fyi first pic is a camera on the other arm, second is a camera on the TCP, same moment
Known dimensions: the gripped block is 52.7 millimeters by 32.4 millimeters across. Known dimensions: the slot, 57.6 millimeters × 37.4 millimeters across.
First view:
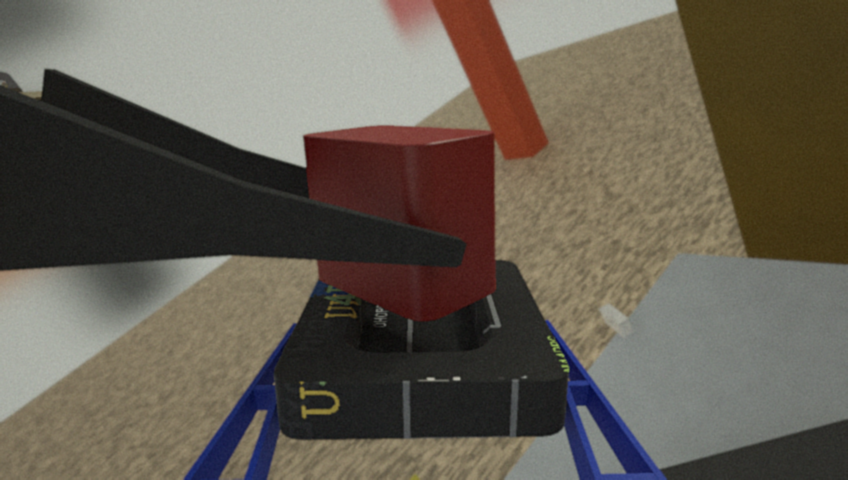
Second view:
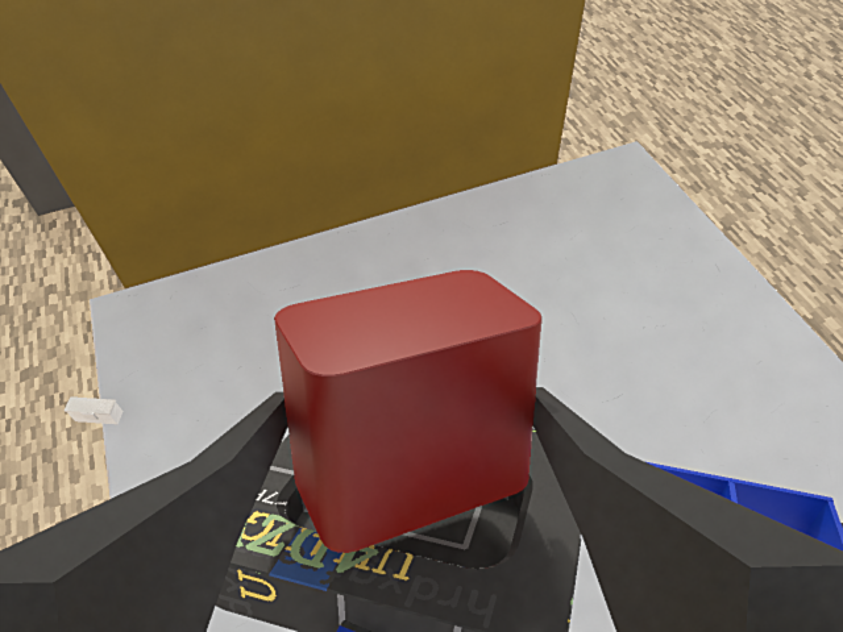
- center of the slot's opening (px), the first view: [418, 303]
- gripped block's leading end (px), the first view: [403, 282]
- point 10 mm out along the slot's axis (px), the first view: [417, 273]
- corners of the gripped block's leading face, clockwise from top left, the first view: [311, 277], [388, 252], [504, 288], [424, 326]
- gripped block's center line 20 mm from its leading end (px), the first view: [399, 219]
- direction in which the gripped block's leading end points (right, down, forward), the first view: [0.05, 0.95, 0.30]
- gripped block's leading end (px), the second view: [411, 477]
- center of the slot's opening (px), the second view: [407, 489]
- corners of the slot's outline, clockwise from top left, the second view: [334, 429], [530, 467], [503, 569], [271, 514]
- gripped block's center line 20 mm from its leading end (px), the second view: [409, 410]
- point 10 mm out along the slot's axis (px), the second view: [407, 458]
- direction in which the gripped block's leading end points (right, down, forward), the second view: [0.01, 0.89, 0.46]
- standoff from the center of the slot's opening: 0.0082 m
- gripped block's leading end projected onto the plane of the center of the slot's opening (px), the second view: [411, 503]
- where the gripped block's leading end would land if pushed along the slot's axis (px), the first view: [403, 307]
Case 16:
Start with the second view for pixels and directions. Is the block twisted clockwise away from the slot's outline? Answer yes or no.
No
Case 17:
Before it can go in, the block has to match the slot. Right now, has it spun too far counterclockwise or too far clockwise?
counterclockwise
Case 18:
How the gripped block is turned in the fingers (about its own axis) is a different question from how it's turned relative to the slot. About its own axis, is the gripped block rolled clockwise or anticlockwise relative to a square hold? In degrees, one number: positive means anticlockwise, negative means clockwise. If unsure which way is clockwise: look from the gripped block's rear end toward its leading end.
+24
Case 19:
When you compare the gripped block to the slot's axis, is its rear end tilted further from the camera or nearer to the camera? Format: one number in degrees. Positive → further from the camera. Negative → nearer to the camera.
-2
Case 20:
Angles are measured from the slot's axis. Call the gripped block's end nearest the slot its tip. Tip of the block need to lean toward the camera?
Yes
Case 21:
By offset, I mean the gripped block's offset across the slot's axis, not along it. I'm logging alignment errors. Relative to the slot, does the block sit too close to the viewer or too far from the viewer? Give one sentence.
It sits too close to the viewer.
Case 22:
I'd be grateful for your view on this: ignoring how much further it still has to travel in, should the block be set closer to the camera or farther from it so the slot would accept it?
farther
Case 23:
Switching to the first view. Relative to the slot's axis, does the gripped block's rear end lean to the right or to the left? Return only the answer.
left
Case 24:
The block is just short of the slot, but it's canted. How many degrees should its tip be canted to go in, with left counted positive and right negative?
+2°
